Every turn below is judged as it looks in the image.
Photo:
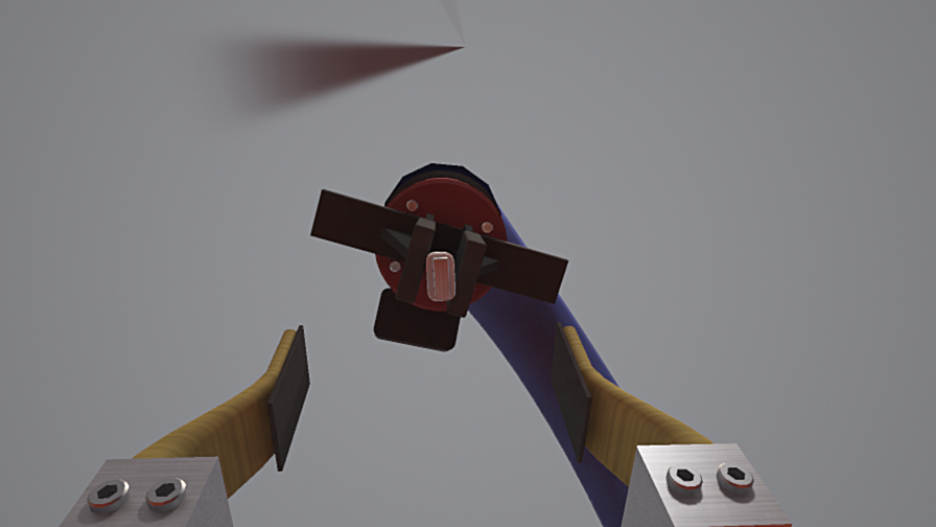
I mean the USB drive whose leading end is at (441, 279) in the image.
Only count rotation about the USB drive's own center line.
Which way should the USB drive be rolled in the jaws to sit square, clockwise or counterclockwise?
clockwise
